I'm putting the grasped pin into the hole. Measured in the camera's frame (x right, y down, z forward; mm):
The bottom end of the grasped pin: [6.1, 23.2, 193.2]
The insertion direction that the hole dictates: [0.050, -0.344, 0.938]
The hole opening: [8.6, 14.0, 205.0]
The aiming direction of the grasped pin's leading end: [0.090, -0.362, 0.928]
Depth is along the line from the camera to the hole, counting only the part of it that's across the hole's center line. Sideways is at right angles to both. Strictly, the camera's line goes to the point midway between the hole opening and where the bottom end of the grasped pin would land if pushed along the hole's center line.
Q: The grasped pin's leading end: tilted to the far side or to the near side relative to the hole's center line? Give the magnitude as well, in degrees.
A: 1° to the near side

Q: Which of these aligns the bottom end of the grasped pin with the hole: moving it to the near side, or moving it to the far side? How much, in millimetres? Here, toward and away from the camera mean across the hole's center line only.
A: 5 mm to the near side

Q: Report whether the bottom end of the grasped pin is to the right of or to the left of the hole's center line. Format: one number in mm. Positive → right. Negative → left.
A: -2

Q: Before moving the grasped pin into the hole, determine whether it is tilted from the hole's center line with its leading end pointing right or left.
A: right
